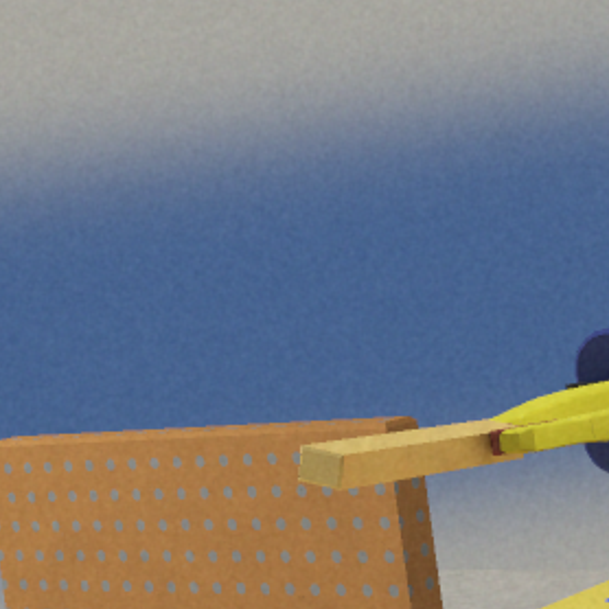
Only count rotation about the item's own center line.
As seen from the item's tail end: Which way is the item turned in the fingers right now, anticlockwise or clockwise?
Anticlockwise

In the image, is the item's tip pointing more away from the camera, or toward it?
Toward
